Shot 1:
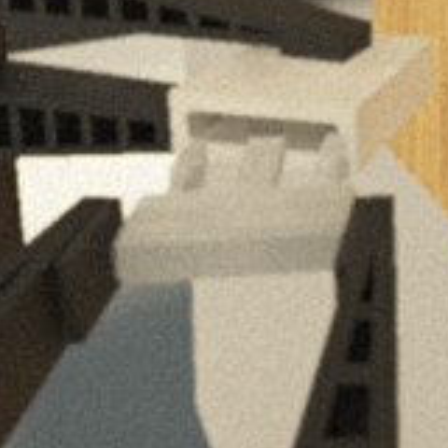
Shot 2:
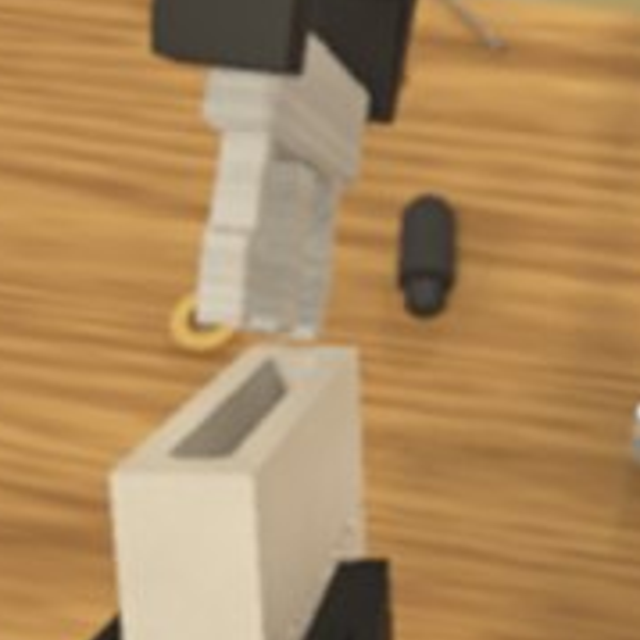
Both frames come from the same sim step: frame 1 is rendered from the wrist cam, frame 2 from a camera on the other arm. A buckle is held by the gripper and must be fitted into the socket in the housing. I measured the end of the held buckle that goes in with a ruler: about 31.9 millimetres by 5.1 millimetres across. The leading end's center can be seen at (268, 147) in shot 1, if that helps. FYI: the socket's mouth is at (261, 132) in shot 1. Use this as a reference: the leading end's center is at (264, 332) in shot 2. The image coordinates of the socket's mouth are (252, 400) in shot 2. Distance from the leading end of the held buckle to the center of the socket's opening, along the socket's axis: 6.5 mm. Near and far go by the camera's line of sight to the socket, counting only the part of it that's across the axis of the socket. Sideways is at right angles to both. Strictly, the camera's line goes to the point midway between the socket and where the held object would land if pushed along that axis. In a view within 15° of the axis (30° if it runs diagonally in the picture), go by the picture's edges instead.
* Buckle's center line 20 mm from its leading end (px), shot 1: (250, 205)
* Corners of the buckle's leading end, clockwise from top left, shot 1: (188, 138), (344, 132), (344, 156), (190, 163)
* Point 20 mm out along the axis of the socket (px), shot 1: (204, 176)
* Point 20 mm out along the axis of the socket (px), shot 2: (242, 228)
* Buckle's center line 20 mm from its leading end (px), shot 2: (287, 166)
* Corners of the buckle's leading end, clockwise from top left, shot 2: (193, 321), (240, 325), (321, 341), (282, 337)
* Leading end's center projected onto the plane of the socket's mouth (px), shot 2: (266, 385)
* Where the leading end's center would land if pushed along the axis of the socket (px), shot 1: (284, 134)
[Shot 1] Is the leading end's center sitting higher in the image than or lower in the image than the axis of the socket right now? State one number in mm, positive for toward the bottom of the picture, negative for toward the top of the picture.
3.2
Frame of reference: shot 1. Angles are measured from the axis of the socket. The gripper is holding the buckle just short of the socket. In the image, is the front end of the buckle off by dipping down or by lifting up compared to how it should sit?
up
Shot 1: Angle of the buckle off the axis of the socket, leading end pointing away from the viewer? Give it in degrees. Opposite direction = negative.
13
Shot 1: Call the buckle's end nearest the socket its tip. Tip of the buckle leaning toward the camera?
No
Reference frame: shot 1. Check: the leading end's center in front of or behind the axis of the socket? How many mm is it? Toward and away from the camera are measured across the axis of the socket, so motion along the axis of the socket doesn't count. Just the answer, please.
3.9 mm in front
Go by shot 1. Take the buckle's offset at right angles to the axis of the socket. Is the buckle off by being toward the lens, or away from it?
Toward the lens, 3.9 mm.
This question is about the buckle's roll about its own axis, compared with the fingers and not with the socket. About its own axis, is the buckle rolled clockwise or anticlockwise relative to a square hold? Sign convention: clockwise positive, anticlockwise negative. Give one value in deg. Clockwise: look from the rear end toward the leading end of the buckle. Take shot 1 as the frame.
1
